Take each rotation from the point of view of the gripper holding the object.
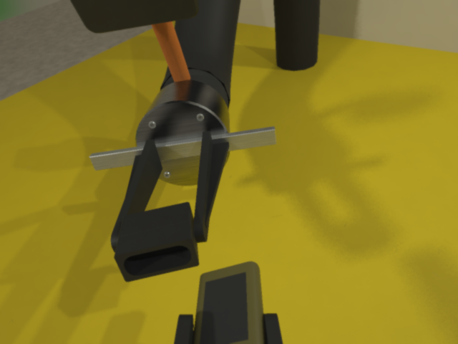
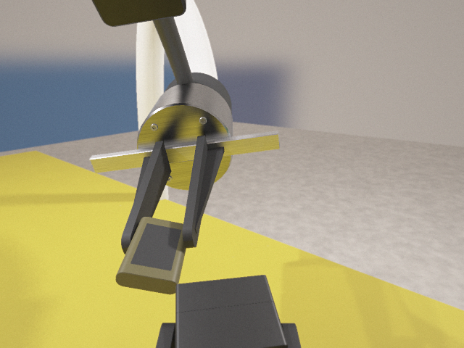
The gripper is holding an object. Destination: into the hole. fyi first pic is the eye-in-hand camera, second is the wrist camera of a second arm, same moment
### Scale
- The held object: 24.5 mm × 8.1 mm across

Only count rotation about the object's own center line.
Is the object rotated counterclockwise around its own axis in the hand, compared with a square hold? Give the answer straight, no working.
Yes
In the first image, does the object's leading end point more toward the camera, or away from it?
Away
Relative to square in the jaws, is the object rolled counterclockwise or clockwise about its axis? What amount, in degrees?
Counterclockwise, 21.1°
